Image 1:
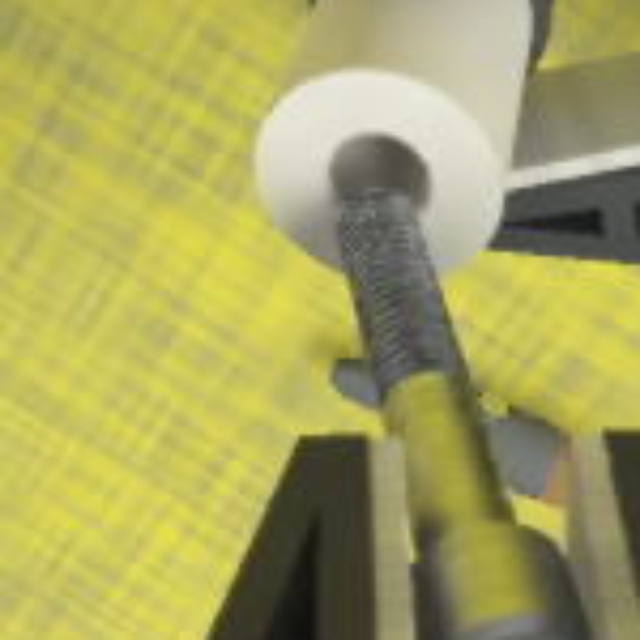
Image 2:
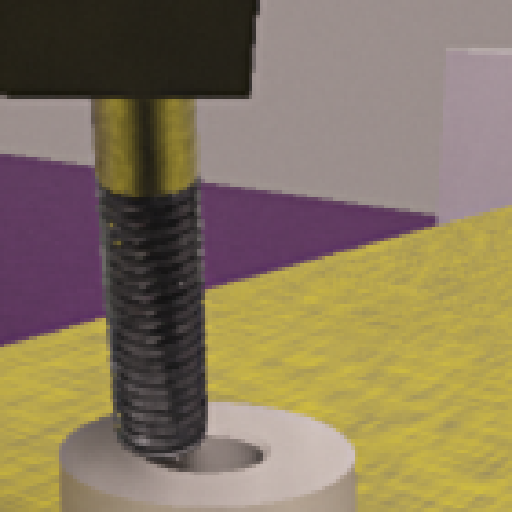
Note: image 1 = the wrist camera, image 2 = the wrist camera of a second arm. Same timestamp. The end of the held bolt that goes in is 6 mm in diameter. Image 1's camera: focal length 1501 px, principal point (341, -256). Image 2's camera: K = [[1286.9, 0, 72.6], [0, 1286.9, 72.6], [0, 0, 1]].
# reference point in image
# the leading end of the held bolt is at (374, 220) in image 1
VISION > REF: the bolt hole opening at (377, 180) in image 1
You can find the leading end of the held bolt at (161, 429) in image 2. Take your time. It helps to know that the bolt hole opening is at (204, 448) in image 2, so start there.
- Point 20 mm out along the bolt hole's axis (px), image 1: (315, 387)
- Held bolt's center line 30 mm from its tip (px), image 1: (478, 576)
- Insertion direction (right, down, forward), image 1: [0.20, -0.35, 0.92]
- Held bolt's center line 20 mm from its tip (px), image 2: (146, 143)
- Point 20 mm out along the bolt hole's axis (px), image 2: (196, 125)
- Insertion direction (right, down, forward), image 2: [0.03, 1.00, 0.06]
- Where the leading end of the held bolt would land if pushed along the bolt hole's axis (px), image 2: (162, 447)
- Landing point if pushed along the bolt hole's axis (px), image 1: (377, 210)

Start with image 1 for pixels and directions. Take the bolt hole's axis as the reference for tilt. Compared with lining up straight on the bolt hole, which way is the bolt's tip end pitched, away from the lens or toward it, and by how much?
Away from the lens, 6°

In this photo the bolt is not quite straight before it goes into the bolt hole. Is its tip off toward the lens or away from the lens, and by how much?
Away from the lens, 6°

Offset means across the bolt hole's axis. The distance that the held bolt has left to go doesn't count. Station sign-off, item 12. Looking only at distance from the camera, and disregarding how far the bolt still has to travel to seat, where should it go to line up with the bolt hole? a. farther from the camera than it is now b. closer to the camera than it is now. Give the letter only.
b

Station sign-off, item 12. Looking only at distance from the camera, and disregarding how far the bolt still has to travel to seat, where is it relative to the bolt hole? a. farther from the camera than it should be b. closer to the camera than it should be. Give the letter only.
a

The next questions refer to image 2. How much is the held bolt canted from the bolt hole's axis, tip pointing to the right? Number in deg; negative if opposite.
1
